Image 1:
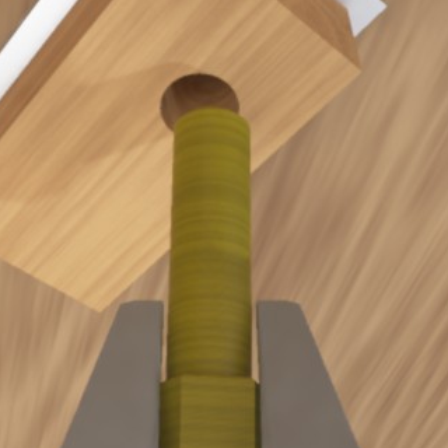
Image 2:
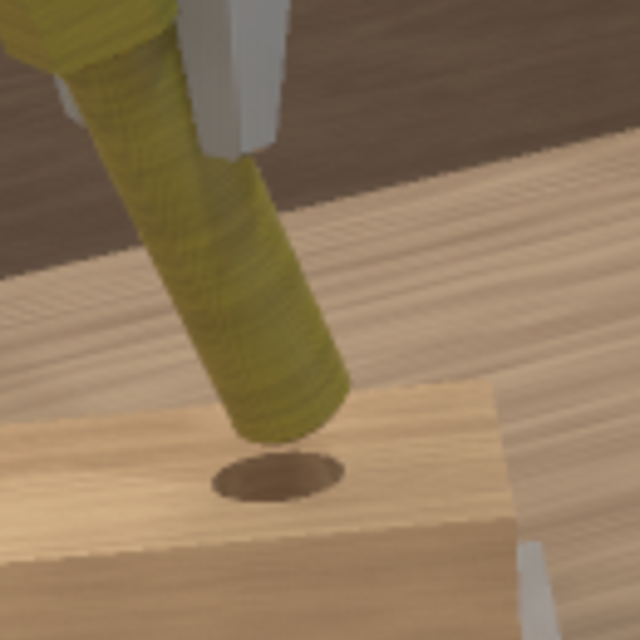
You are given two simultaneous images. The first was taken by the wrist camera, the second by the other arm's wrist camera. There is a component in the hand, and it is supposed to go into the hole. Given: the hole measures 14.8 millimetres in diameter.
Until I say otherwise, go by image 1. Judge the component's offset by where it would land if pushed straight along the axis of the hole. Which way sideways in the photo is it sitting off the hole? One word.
right
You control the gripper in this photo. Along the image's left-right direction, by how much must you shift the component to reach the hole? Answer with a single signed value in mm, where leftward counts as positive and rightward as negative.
+2.3 mm
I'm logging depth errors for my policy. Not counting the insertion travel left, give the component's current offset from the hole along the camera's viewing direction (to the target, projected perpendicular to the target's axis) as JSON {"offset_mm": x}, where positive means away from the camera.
{"offset_mm": -1.5}
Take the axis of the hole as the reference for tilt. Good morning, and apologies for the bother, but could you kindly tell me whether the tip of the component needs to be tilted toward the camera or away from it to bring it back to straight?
Away
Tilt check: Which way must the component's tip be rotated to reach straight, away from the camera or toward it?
The tip must be rotated 21.6° away from the camera.
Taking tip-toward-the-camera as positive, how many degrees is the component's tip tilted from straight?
21.6 degrees
